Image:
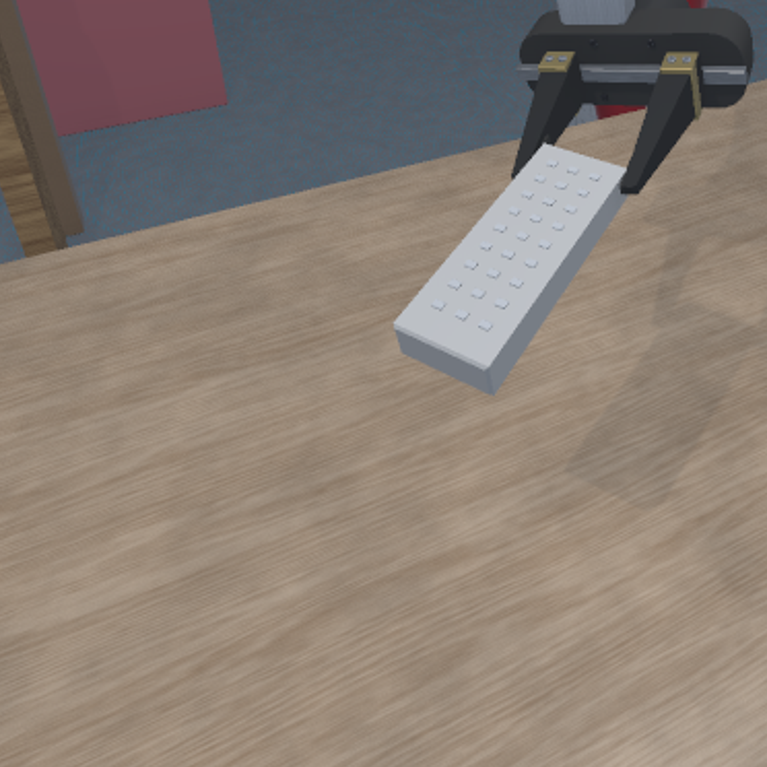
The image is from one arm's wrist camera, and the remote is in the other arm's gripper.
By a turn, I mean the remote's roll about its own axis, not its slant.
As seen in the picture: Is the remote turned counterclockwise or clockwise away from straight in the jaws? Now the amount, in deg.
9 deg clockwise
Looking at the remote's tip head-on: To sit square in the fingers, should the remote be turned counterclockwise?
Yes
